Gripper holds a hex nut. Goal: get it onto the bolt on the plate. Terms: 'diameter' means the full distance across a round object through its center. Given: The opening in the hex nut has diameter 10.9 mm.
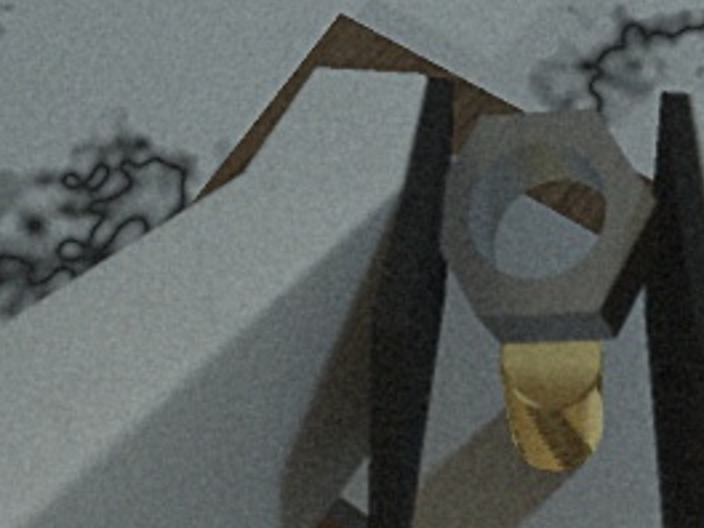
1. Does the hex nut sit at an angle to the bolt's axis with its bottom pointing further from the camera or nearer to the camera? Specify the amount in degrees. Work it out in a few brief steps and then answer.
Bottom at (558, 243)
10 mm back along its center line: (532, 202)
If it were straight, that would be at (556, 192)
The difference has a component of 7.5 px nearer to the camera
At about 12.29 px/mm, that's 7.5 / 12.29 = 0.6 mm
Its top leans asin(0.6 / 10) = 3° that way, so its bottom points further from the camera
So: further, 3°
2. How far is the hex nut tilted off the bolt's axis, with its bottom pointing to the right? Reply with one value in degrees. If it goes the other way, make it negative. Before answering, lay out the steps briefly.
Bottom at (558, 243)
10 mm back along its center line: (532, 202)
If it were straight, that would be at (556, 192)
The difference has a component of 23.9 px to the left
At about 13.06 px/mm, that's 23.9 / 13.06 = 1.8 mm
Its top leans asin(1.8 / 10) = 10° that way, so its bottom points to the right
So: 10
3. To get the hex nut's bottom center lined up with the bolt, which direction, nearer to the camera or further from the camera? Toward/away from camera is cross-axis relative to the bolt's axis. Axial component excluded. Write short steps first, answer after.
Bottom at (558, 243), bolt at (551, 355)
Gap along the axis ≈ 20.3 mm
Pushed straight on, it lands at (562, 327)
Its miss has a component of 27.1 px further from the camera
Scale that way ≈ 10.77 px/mm
Offset = 27.1 / 10.77 = 2.5 mm
So: nearer
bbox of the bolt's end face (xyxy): [499, 304, 602, 408]
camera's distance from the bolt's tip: 13.8 cm
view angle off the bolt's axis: 18°
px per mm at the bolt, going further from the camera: 10.9
